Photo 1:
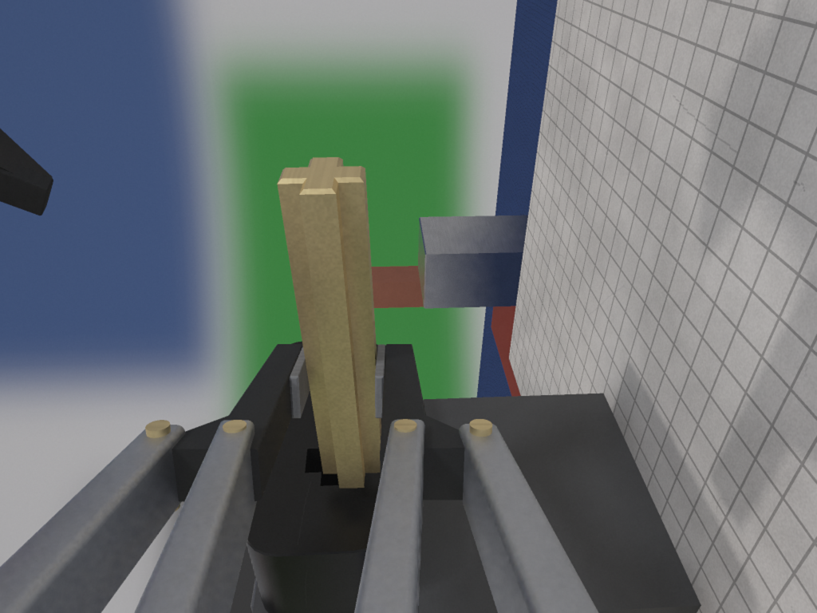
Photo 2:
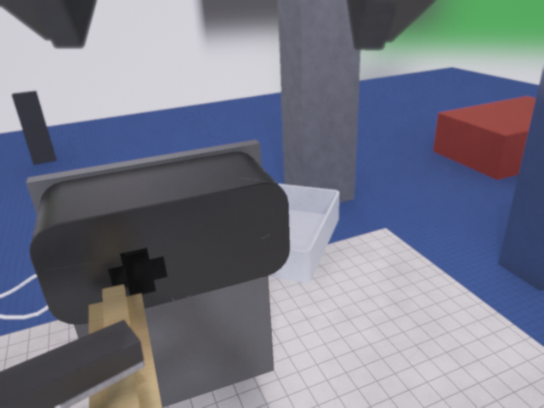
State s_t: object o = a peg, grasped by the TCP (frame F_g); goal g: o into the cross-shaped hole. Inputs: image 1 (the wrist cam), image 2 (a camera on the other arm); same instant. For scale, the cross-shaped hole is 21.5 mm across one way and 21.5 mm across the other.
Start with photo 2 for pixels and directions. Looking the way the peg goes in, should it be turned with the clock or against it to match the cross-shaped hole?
Against it

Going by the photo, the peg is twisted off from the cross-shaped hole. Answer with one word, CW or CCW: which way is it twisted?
CW

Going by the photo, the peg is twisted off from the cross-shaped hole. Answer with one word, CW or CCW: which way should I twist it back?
CCW

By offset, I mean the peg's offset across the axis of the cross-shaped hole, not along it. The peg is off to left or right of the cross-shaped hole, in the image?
Left

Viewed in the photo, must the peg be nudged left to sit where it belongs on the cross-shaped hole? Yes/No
No

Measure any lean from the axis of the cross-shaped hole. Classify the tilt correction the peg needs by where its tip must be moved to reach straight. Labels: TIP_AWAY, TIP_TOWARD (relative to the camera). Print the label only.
TIP_TOWARD

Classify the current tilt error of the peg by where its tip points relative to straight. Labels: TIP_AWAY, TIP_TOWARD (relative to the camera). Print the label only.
TIP_AWAY

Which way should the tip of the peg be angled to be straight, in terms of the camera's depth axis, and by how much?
Toward the camera, 2°

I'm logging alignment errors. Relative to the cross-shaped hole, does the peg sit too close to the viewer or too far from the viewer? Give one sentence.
It sits too far from the viewer.

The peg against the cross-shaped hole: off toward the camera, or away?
away

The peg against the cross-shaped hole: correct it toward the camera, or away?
toward the camera
